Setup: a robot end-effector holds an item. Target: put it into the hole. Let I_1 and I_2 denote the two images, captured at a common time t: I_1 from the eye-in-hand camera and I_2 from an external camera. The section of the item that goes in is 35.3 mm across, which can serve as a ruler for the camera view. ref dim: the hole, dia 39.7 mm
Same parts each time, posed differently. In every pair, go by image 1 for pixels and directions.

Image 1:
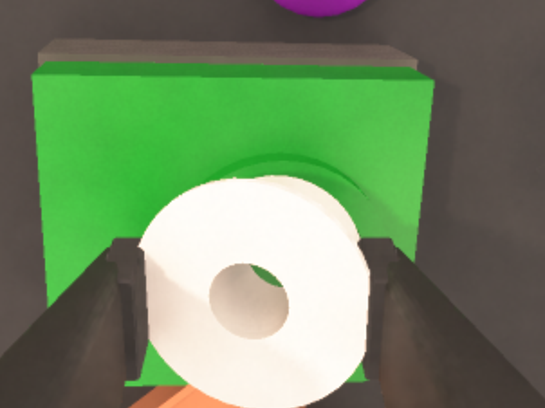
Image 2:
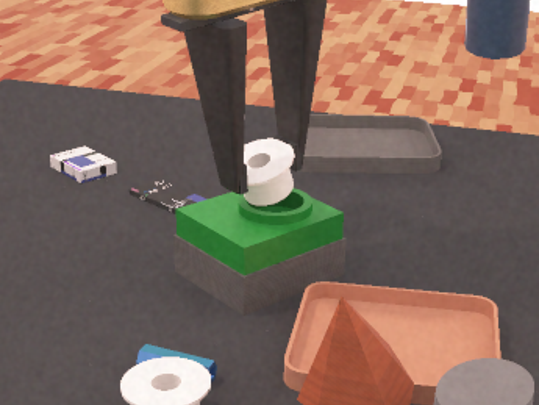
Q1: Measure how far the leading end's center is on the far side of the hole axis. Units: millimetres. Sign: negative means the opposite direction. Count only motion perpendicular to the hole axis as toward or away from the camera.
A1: -6.3
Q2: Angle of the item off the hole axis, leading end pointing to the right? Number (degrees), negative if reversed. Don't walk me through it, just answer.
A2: 21
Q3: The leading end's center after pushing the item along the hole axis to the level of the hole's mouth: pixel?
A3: [278, 242]

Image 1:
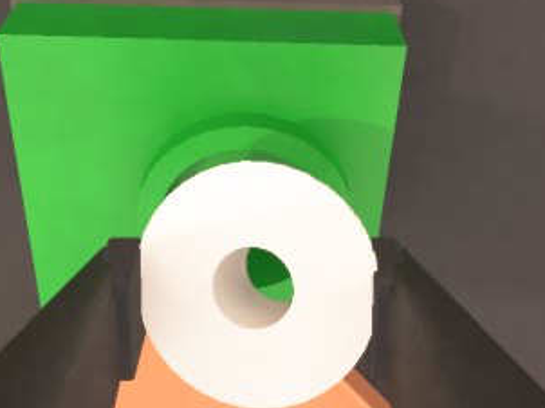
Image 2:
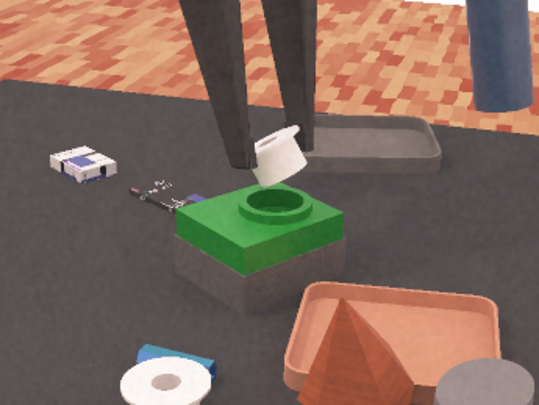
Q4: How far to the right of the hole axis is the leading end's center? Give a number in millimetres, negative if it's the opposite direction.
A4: 8.2
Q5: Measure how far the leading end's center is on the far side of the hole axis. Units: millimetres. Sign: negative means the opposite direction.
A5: -0.4
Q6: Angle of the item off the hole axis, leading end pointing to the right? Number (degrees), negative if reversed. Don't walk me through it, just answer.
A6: 14
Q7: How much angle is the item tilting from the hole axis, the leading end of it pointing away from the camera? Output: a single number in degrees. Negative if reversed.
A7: 27
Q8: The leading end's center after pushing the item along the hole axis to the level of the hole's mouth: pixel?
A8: [279, 221]

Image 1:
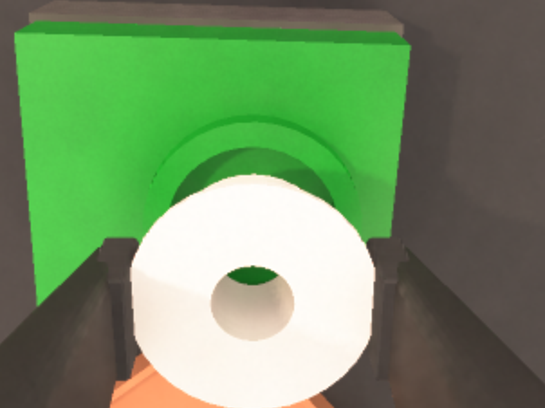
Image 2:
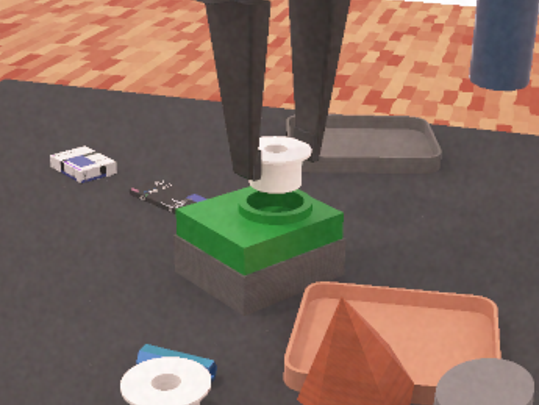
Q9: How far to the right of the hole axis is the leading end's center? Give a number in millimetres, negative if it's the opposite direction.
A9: 0.0
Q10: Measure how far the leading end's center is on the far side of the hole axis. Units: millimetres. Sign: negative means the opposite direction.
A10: 0.0
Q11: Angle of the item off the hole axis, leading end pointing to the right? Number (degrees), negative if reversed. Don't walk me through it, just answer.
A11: 0
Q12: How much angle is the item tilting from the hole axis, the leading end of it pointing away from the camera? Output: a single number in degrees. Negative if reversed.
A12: 0
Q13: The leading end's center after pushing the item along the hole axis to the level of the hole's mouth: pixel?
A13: [252, 230]
